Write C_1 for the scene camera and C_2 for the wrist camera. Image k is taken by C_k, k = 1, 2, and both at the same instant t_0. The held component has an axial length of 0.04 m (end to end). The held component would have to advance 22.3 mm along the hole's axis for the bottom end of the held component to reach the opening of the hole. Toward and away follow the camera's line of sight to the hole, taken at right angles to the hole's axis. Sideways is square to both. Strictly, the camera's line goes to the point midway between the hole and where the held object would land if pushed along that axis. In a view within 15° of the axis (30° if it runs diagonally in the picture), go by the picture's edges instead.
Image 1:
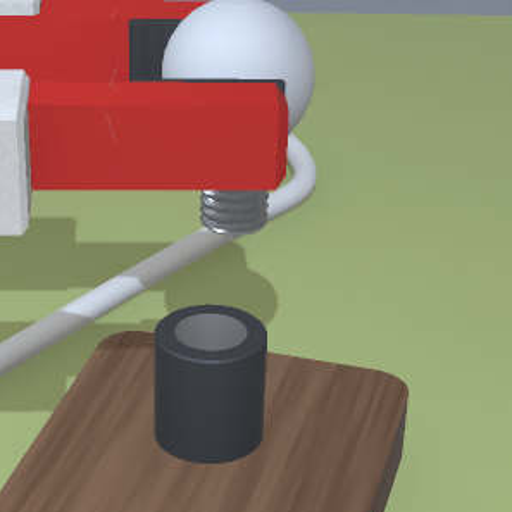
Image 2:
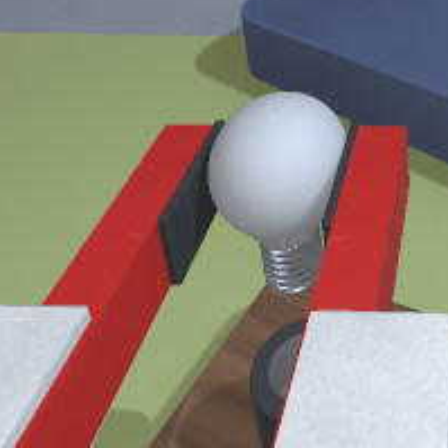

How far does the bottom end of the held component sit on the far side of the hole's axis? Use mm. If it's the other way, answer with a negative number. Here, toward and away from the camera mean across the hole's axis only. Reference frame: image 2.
3.3

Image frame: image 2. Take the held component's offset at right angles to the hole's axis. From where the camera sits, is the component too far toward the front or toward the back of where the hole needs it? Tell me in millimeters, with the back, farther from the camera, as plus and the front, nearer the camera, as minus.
+3.3 mm

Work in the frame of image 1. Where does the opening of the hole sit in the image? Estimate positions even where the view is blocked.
(211, 331)

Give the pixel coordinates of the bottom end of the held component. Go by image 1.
(233, 221)

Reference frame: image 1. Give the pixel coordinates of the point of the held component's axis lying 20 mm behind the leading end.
(237, 114)

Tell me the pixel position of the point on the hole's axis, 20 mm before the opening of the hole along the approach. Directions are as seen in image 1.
(213, 233)

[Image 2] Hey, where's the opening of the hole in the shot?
(301, 364)

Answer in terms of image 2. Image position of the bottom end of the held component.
(295, 269)

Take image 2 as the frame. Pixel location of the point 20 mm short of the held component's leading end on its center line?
(284, 191)

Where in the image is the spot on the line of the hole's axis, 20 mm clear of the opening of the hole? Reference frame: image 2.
(291, 293)

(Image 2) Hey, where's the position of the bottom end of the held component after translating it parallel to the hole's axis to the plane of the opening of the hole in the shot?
(305, 347)

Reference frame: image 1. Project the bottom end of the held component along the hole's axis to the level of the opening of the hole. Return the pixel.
(230, 331)
